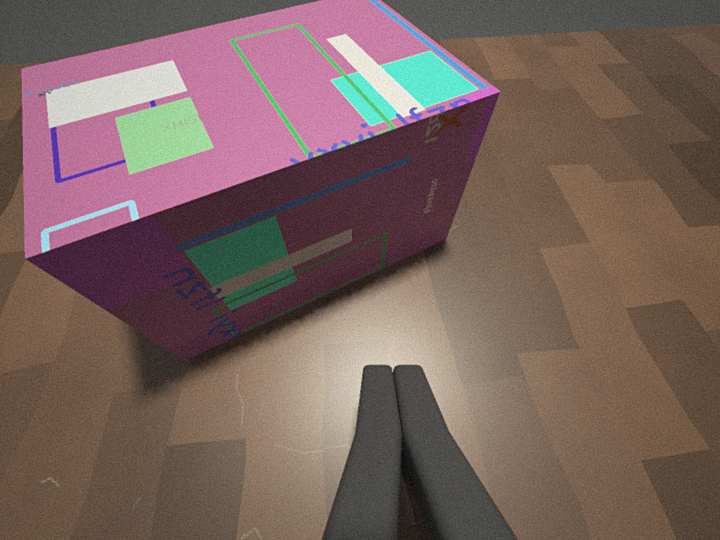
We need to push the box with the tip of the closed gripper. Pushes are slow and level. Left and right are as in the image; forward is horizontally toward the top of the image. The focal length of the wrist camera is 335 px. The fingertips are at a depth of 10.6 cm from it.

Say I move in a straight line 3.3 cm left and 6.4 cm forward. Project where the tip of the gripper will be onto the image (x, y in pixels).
[304, 228]

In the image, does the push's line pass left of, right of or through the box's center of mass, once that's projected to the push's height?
Through it

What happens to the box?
It slides along with almost no turn.

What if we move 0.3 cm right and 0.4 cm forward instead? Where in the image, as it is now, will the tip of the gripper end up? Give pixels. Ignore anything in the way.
[402, 374]

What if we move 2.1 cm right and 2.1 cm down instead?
[445, 398]

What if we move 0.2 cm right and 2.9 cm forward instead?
[394, 303]

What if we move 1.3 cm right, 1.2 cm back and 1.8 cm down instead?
[428, 434]
